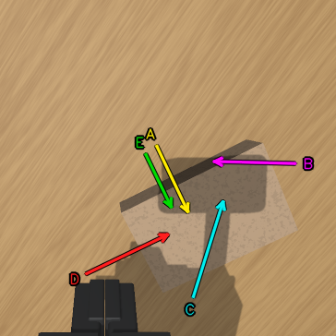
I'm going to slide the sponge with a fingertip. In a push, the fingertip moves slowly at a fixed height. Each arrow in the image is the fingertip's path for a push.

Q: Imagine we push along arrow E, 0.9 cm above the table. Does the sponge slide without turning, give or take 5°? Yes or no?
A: No
